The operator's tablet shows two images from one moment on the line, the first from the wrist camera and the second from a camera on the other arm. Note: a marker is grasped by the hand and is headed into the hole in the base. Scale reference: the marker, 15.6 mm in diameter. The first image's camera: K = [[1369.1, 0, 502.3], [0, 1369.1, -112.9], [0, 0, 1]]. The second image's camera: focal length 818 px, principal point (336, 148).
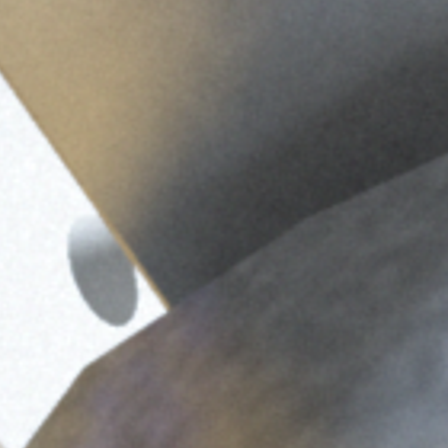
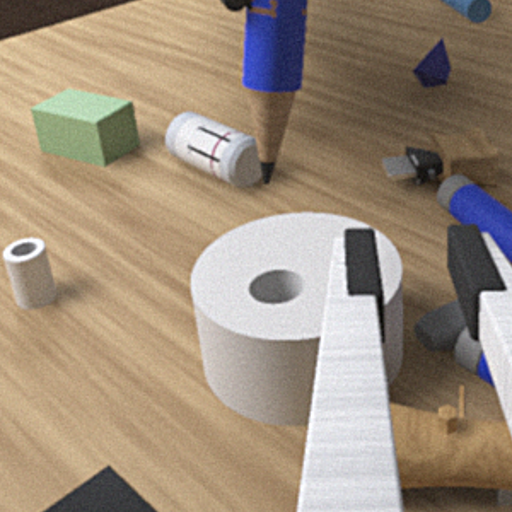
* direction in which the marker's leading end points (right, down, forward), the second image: [-0.08, 0.95, 0.30]
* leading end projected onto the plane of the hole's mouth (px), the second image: (277, 291)
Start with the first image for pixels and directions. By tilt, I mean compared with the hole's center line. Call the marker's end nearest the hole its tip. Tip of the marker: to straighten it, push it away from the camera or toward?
Toward
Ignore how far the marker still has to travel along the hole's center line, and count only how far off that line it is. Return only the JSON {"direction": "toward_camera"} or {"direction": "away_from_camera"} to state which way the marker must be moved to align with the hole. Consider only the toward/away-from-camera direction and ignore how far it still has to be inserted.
{"direction": "toward_camera"}
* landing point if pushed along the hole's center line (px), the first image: (110, 261)
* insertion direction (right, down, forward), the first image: [-0.89, 0.43, 0.15]
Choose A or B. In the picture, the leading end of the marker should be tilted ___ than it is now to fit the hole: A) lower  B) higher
B
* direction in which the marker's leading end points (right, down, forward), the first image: [-0.78, 0.54, 0.31]
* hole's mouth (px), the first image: (103, 269)
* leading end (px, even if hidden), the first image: (335, 157)
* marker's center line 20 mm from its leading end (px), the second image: (270, 112)
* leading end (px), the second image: (266, 183)
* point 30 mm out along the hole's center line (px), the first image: (288, 183)
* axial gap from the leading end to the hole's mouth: 36.7 mm
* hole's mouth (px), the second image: (276, 286)
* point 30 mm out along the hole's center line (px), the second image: (267, 199)
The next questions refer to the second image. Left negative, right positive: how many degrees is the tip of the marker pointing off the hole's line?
-9°
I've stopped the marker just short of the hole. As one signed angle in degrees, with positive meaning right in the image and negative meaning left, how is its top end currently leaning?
9°
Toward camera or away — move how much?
2.6 mm away from the camera.
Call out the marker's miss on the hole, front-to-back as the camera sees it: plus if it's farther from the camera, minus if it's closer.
-2.6 mm
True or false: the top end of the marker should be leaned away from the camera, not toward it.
False
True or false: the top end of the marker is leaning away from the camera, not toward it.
True
